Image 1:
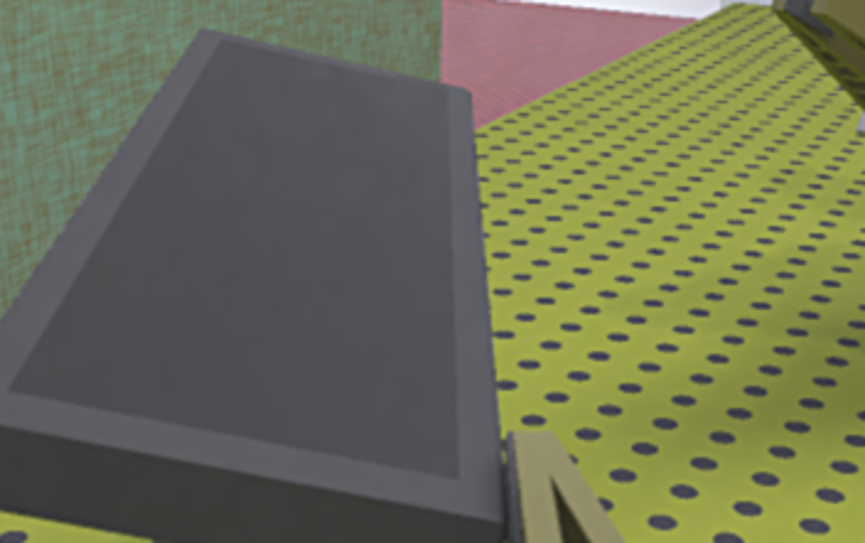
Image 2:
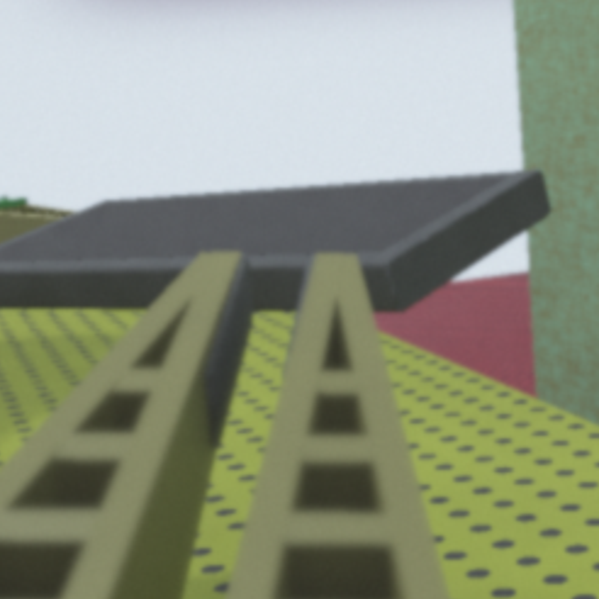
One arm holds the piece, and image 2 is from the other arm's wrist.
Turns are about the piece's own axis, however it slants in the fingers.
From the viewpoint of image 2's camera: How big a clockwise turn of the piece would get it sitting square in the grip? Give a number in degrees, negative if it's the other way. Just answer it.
12
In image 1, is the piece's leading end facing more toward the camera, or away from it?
away
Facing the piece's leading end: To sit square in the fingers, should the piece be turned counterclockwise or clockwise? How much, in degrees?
clockwise, 12°
